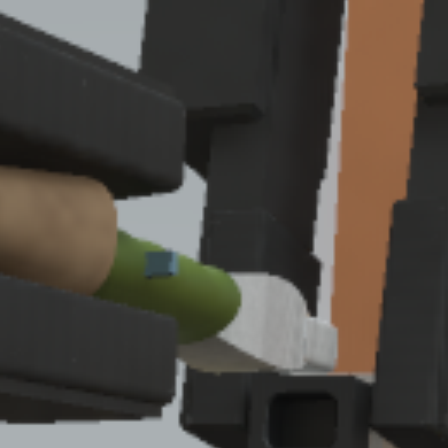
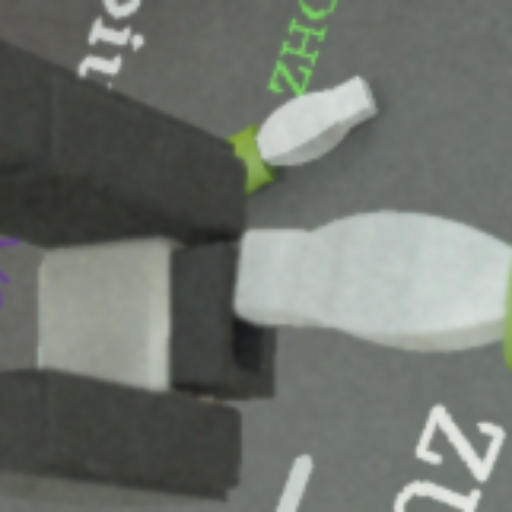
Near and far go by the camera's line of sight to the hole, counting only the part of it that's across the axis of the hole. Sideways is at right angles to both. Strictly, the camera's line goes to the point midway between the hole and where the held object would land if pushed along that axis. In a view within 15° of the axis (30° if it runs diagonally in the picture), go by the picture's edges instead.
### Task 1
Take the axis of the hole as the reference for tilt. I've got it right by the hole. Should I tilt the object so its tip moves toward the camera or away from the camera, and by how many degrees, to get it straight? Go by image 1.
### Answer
Tip away from the camera, 7°

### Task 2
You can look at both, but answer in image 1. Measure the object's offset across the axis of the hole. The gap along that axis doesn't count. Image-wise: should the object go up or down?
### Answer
Down

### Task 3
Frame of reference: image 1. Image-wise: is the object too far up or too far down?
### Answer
Too far up
